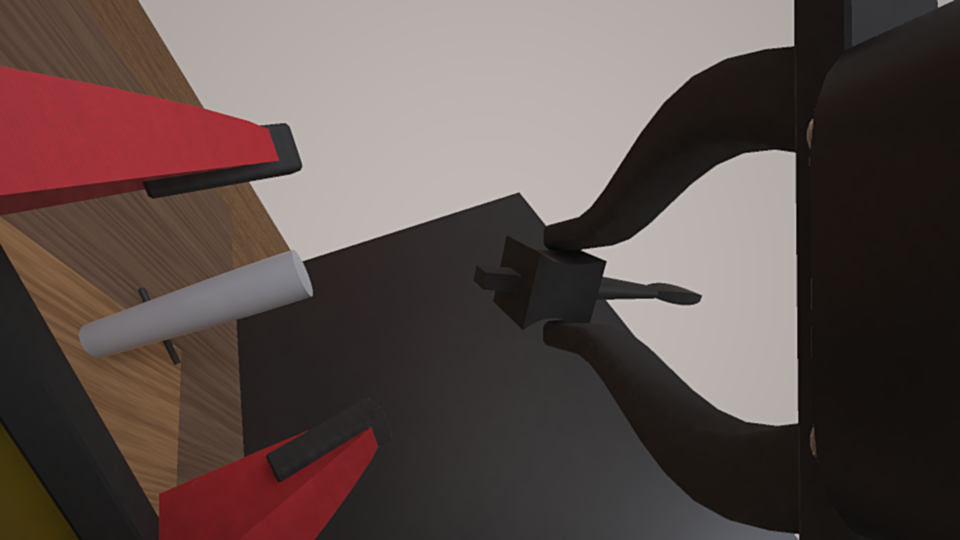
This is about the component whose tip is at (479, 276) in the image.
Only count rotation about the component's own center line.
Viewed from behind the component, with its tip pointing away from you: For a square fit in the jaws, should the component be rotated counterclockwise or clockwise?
clockwise
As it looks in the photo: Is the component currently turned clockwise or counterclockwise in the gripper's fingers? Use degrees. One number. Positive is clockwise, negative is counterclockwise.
18
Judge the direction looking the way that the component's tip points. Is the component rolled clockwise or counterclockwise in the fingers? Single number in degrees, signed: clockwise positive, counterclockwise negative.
-18
